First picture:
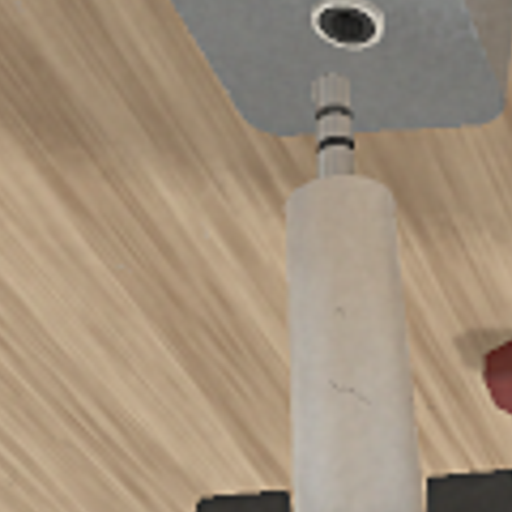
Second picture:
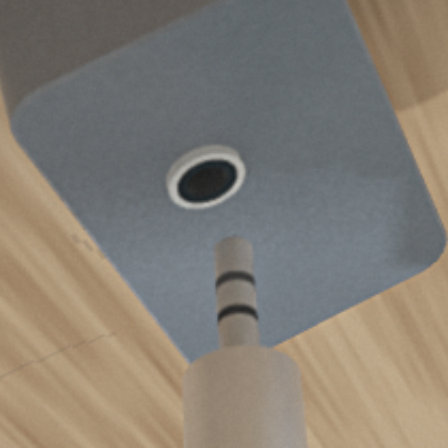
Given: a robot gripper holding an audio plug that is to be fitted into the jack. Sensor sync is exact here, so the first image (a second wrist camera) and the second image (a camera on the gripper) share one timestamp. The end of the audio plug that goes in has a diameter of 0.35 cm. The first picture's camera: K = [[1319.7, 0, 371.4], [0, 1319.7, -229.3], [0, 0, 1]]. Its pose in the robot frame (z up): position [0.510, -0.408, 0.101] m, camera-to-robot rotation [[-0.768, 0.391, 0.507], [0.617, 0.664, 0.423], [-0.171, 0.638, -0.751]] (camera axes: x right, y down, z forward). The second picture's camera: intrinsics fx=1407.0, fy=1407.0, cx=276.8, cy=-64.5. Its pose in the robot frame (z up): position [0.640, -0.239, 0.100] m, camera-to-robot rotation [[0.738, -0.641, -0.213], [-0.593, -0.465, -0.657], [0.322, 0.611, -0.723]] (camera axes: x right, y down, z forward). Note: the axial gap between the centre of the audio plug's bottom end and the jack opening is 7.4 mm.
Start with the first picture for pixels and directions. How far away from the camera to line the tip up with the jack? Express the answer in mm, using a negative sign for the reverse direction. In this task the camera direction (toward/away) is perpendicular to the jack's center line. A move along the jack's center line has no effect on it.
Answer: +1
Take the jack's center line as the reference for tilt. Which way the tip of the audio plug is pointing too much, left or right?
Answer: It points too much to the left.
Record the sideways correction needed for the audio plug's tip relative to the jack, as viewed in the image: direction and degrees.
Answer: Right, 14°
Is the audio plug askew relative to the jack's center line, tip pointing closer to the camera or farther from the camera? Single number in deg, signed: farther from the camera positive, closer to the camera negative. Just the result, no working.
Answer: +2
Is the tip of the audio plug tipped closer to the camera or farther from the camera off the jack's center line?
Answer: Farther
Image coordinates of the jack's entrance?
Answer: (346, 25)
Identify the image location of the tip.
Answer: (331, 79)
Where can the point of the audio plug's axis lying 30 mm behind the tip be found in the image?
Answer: (351, 381)
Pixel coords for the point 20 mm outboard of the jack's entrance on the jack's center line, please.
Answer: (306, 195)
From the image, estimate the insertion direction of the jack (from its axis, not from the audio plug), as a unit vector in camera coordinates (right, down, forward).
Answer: [0.17, -0.64, 0.75]
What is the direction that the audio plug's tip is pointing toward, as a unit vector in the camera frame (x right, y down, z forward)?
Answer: [-0.08, -0.64, 0.76]
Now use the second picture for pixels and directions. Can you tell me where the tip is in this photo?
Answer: (232, 244)
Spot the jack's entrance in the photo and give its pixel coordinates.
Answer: (207, 181)
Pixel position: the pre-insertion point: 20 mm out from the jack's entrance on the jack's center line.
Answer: (275, 355)
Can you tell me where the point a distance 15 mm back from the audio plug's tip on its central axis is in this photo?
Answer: (242, 390)
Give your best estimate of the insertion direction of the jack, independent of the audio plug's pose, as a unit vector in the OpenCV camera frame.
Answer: [-0.32, -0.61, 0.72]
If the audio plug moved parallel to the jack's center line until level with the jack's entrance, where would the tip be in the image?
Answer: (209, 184)
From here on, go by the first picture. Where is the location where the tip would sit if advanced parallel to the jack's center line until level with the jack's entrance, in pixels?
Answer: (345, 21)
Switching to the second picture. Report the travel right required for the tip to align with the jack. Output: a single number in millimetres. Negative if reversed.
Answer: 0
